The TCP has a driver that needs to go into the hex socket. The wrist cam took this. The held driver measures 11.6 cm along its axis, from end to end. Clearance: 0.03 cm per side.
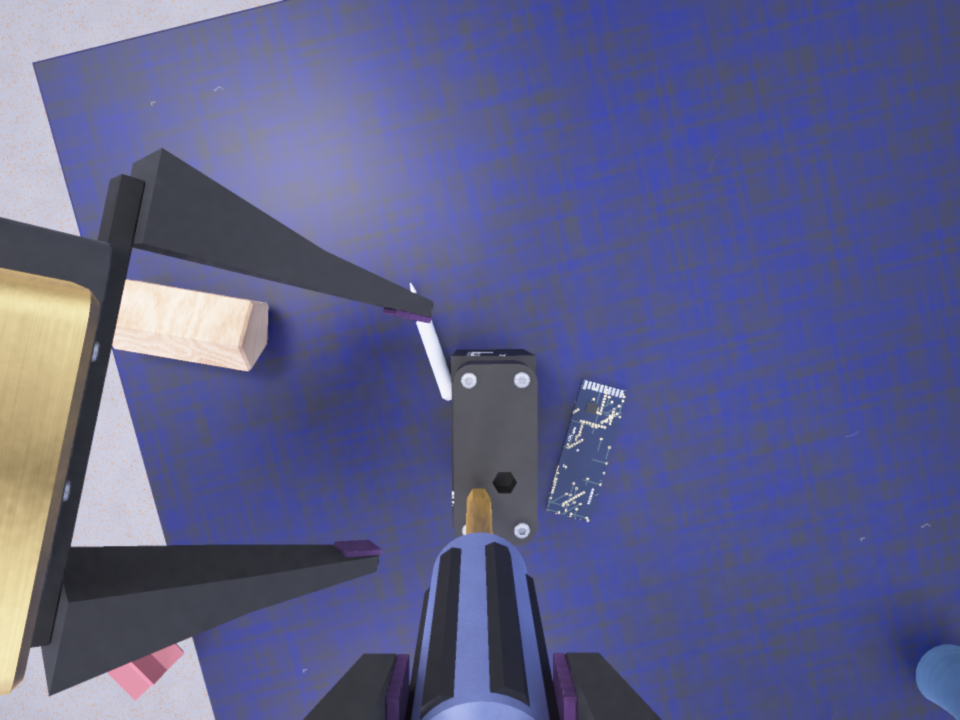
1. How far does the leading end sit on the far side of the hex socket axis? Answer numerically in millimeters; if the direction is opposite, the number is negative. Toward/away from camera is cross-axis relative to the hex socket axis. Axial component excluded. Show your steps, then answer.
Leading end at (478, 497), hex socket at (504, 482)
Gap along the axis ≈ 5.1 mm
Pushed straight in, it lands at (478, 493)
Its miss has a component of 8.7 px further from the camera
Scale that way ≈ 2.82 px/mm
Offset = 8.7 / 2.82 = 3.1 mm
Answer: 3.1
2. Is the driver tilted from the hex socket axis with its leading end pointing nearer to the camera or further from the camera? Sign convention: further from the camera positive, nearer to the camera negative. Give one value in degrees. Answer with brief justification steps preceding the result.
If it were straight, the driver would be seen about 17° from end-on
It's seen about 21° from end-on
Its tail end leans 21 - 17 = 4° further from the camera, so its leading end points nearer to the camera
Answer: -4
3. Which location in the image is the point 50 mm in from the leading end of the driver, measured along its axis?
(479, 570)
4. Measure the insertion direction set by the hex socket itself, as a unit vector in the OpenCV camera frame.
[0.00, -0.06, 1.00]
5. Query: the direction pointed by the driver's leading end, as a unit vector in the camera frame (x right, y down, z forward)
[-0.01, -0.14, 0.99]
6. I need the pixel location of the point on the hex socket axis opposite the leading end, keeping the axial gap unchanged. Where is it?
(505, 486)
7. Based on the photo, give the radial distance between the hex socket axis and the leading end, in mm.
9.9 mm
